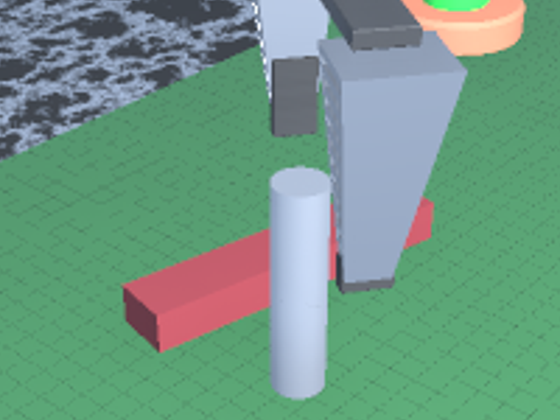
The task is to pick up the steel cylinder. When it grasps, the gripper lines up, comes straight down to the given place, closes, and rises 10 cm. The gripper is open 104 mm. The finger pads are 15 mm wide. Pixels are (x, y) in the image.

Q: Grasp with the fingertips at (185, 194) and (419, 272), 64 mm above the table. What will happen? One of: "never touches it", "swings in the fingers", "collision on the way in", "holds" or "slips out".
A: holds
